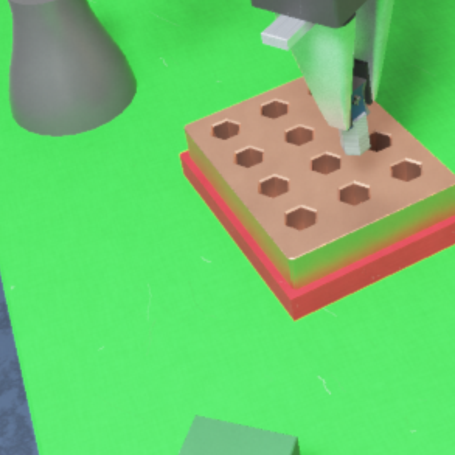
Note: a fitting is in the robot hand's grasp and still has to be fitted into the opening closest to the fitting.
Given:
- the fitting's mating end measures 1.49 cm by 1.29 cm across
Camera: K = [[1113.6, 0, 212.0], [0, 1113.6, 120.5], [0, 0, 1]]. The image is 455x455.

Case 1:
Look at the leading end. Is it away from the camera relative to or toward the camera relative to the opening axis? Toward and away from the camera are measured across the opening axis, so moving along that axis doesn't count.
Away

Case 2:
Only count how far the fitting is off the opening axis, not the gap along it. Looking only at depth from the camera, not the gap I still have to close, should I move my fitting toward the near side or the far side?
Toward the near side.

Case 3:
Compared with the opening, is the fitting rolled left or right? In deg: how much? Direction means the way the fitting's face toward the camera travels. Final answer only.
Right, 17.1°

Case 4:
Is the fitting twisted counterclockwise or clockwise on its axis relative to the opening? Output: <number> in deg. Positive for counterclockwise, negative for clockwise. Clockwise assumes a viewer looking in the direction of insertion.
17.1

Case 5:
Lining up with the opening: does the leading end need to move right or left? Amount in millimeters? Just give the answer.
Left, 2.8 mm
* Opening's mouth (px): (354,193)
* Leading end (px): (355,147)
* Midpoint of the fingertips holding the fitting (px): (352,112)
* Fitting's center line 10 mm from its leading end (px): (353,131)
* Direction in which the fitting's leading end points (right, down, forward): [0.18, 0.76, 0.62]
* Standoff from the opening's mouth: 24.4 mm
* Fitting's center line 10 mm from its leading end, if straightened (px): (354,131)
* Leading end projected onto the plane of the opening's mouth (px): (358,183)
